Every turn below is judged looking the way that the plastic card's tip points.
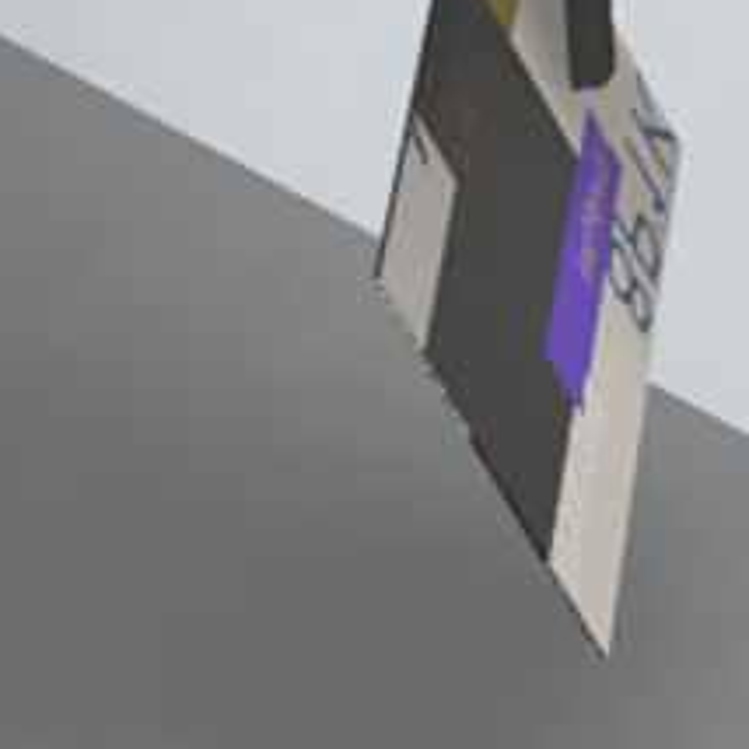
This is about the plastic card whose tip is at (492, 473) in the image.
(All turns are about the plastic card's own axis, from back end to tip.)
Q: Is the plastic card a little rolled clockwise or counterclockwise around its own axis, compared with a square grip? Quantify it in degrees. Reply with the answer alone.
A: clockwise, 15°
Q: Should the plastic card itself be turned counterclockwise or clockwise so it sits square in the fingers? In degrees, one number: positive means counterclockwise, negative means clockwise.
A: +15
